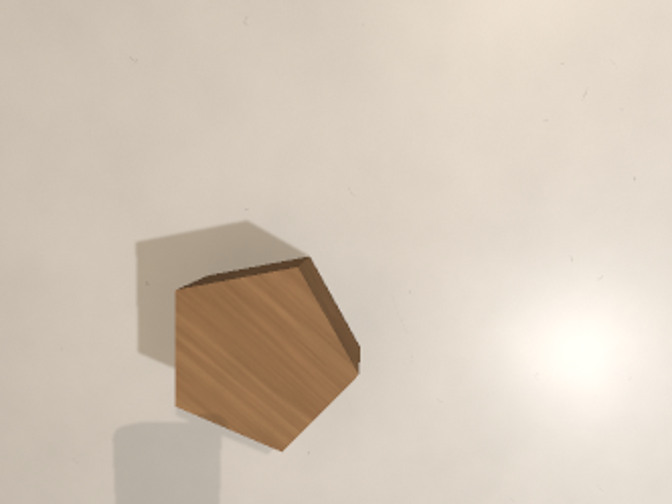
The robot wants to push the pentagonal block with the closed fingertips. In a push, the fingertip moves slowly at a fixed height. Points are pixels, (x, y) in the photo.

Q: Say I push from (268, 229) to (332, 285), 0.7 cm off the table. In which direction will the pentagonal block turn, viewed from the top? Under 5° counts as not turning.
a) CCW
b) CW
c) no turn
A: b
